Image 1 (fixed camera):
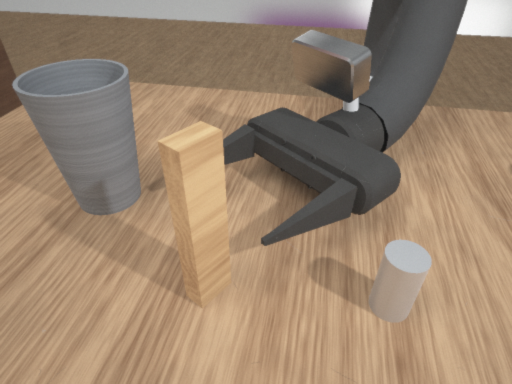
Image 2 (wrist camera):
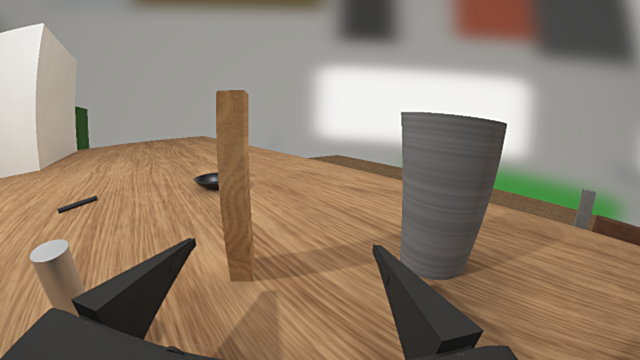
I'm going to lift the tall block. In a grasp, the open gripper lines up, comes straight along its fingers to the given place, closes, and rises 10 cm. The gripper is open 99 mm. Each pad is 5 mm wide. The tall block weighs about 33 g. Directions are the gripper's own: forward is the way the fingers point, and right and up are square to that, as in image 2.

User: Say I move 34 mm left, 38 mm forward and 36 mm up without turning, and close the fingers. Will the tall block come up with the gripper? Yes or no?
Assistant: Yes

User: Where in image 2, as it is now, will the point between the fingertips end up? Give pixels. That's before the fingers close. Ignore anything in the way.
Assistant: [235, 166]

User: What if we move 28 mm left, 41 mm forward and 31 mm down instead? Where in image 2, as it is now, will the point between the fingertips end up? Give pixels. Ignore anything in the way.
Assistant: [251, 254]

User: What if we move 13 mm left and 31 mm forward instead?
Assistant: [267, 223]

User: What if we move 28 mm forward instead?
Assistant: [285, 226]

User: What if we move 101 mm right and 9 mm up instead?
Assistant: [456, 230]

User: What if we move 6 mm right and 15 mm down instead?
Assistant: [291, 270]

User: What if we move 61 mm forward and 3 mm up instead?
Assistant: [290, 204]

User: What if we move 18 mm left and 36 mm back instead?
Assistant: [229, 286]
